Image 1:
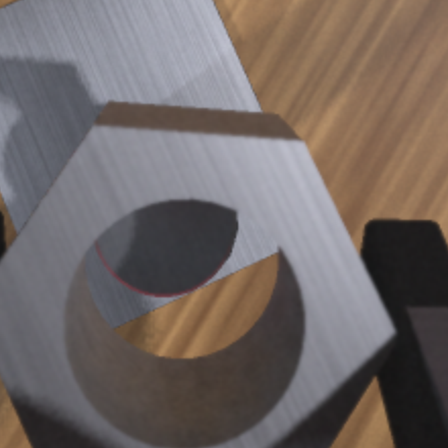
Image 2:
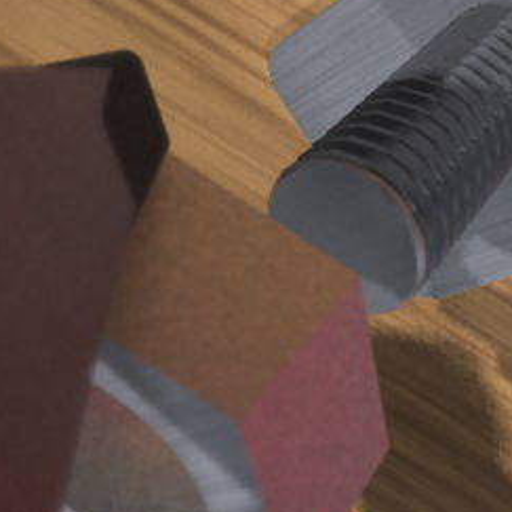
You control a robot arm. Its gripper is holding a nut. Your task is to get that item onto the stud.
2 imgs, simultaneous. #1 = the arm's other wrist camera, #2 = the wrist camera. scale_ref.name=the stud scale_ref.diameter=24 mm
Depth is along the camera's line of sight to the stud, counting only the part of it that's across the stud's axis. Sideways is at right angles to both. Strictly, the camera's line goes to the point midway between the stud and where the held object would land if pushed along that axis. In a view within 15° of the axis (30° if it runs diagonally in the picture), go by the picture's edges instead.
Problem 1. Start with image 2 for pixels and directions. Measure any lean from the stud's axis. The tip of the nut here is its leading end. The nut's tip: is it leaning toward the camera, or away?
away
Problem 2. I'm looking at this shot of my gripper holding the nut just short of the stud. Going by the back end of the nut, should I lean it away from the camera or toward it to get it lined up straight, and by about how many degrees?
Away from the camera, 2°
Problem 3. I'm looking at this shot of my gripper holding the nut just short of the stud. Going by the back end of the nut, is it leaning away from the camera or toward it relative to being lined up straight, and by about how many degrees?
Toward the camera, 2°
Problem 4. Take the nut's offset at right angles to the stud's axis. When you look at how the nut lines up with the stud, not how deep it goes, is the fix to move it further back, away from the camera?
Yes
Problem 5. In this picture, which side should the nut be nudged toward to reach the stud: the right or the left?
It should be nudged toward the right.
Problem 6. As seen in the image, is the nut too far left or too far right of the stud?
Too far left
